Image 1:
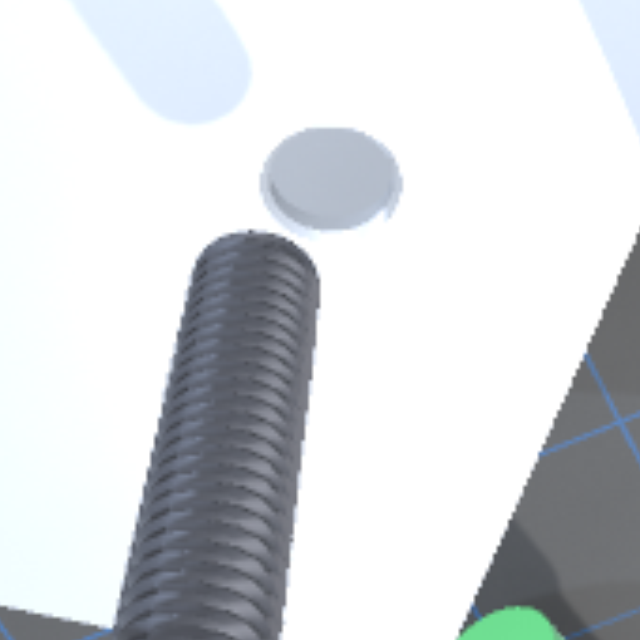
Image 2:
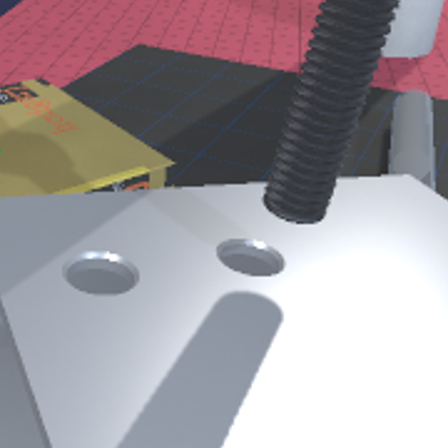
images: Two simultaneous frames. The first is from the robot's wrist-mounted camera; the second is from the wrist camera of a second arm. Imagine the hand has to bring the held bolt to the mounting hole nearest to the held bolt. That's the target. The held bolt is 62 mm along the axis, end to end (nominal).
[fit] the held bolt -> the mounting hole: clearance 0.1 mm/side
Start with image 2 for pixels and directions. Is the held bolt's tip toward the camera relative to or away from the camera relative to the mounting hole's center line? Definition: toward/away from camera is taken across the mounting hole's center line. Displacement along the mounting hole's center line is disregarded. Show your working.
Image 2: tip at (293, 207), mounting hole at (250, 256)
Image 1: tip at (256, 280), mounting hole at (331, 185)
Let g be the gap along the axis, d the offset away from image 2's camera, and s the offset to the right in image 2
s ≈ 5.5 mm
In image 2 it looks 10.4 mm out along the axis: 0.87 g + 0.5 d - 0.01 s = 10.4
In image 1 it looks -6.5 mm across the axis (right is positive): 0.62 d - 0.78 s = -6.5
Solving: g = 14.1 mm, d = -3.6 mm
So: Toward

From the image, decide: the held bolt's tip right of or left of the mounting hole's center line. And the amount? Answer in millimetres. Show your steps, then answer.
Tip at (293, 207), mounting hole at (250, 256)
Gap along the axis ≈ 14.1 mm
Pushed straight in, it lands at (275, 272)
Its miss has a component of 28.5 px right
Scale that way ≈ 5.2 px/mm
Offset = 28.5 / 5.2 = 5.5 mm
So: Right, 5.5 mm

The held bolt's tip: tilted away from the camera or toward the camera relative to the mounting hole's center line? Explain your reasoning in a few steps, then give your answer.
Tip at (293, 207)
30 mm back along its center line: (345, 45)
If it were straight, that would be at (337, 41)
The difference has a component of 1.5 px toward the camera
At about 1.39 px/mm, that's 1.5 / 1.39 = 1.1 mm
Its back end leans asin(1.1 / 30) = 2° that way, so its tip points away from the camera
So: Away
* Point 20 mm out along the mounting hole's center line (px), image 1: (328, 318)
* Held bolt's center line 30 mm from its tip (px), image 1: (215, 528)
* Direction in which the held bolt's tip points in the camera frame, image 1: [0.08, -0.49, 0.87]
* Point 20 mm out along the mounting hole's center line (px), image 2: (272, 164)
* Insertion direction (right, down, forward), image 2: [-0.15, 0.85, 0.51]
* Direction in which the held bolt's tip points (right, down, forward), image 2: [-0.18, 0.82, 0.55]
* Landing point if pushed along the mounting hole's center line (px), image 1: (263, 189)
